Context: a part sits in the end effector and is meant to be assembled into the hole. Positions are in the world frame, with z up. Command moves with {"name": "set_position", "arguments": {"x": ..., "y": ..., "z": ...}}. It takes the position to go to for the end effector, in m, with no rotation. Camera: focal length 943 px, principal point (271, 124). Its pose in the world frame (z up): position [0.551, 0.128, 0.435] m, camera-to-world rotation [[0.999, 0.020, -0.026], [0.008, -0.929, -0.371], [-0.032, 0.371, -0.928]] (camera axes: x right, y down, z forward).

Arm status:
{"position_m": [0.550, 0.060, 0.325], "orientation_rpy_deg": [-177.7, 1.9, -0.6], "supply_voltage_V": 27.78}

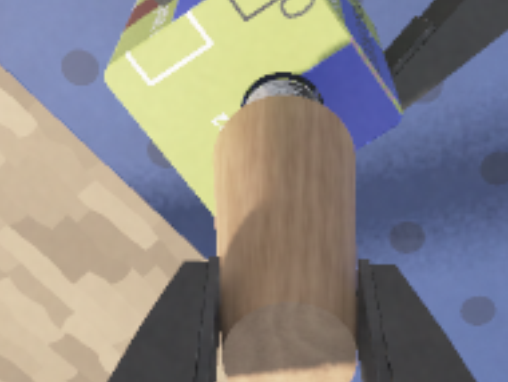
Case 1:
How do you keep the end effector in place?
{"name": "set_position", "arguments": {"x": 0.550, "y": 0.060, "z": 0.325}}
